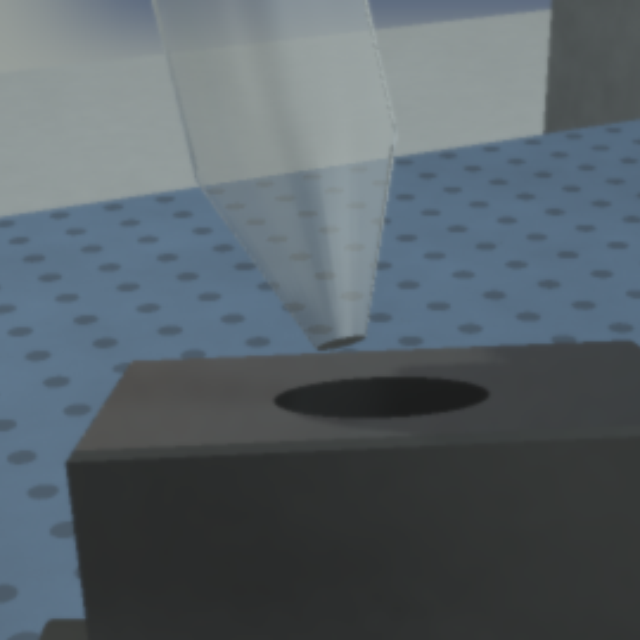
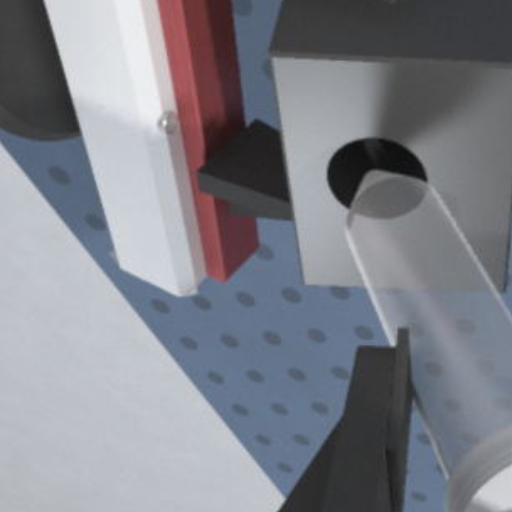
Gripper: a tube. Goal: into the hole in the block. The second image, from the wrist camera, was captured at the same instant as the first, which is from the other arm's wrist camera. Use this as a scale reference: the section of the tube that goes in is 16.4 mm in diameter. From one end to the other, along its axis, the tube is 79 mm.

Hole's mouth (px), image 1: (381, 396)
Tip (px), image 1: (340, 343)
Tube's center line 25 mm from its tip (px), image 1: (265, 25)
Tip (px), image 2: (374, 181)
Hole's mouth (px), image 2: (377, 180)
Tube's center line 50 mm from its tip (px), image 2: (463, 357)
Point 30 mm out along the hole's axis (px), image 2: (360, 304)
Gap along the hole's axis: 4.3 mm
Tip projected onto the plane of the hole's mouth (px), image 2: (377, 165)
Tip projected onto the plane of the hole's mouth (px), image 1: (343, 397)
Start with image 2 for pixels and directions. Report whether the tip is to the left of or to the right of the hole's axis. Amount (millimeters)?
Left, 0.4 mm
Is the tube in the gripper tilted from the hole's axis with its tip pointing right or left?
Left
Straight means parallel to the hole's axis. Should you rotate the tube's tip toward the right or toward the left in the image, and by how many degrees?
Toward the right, 17°
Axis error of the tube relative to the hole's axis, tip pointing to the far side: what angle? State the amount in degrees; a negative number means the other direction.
14
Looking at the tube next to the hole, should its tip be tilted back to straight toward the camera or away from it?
Its tip should be tilted back toward the camera.
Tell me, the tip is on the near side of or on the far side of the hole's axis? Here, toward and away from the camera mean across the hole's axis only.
Near side
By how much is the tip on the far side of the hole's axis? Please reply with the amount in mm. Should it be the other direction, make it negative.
-3.1
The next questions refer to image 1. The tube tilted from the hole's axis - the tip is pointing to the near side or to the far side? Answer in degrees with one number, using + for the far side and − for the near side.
-19
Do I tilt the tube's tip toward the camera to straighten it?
No.
